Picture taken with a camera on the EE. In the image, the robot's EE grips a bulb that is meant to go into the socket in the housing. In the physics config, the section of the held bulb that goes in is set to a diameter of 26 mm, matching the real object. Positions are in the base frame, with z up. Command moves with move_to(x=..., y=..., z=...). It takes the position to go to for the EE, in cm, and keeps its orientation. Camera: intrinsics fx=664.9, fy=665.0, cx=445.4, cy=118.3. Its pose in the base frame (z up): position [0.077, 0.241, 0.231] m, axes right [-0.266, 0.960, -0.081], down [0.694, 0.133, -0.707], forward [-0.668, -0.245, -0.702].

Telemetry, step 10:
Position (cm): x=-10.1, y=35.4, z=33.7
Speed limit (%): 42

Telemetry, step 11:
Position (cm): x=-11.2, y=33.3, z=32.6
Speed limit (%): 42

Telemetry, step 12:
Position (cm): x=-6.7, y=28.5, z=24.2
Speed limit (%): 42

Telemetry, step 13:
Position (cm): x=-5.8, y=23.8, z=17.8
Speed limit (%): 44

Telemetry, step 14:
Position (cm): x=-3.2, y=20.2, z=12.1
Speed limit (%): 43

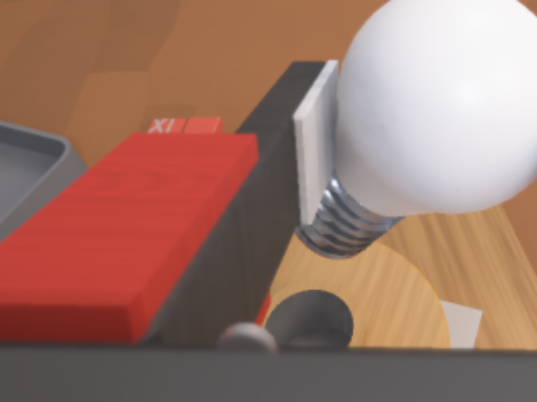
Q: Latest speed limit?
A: 43%
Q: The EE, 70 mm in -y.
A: move_to(x=-3.2, y=13.2, z=12.1)
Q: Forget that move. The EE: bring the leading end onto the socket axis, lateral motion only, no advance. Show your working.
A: Now at x=-3.2, y=20.2, z=12.1
Move by x=1.2, y=-0.8, z=0.1
x: -3.2 + 1.2 = -2.0
y: 20.2 - 0.8 = 19.4
z: 12.1 + 0.1 = 12.2
So: move_to(x=-2.0, y=19.4, z=12.2)
